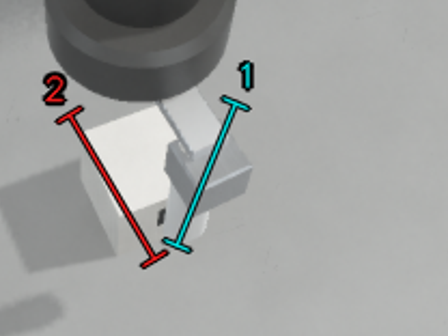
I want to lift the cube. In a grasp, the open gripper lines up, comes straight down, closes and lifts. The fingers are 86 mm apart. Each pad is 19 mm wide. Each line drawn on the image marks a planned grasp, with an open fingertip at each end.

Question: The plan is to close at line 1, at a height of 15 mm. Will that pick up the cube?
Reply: No
